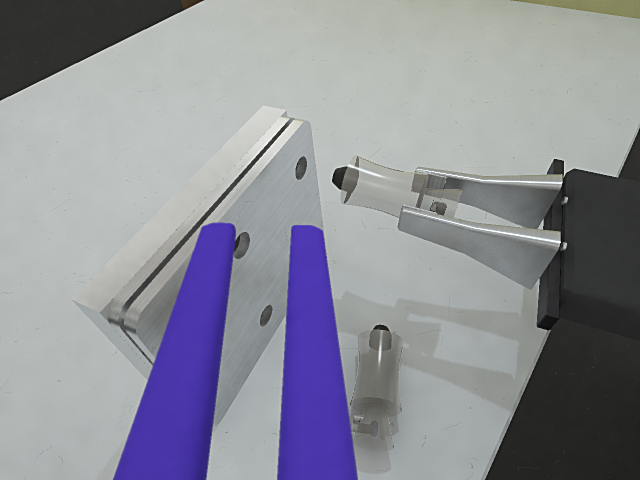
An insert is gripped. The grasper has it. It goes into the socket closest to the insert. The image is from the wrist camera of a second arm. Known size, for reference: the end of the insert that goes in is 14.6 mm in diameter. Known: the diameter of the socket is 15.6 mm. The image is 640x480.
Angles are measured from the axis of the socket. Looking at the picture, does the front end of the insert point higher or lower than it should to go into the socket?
higher
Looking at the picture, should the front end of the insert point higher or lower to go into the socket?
lower
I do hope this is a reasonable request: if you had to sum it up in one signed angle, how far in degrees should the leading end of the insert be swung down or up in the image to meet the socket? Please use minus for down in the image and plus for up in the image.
-2°
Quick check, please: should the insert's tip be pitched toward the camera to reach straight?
No
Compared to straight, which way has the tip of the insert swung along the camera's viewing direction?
Toward the camera
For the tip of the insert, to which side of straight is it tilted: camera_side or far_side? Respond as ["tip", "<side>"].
["tip", "camera_side"]
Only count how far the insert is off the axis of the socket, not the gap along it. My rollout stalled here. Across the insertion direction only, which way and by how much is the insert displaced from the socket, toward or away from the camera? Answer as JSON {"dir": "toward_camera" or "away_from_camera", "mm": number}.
{"dir": "toward_camera", "mm": 5.3}
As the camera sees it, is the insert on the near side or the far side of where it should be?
the near side
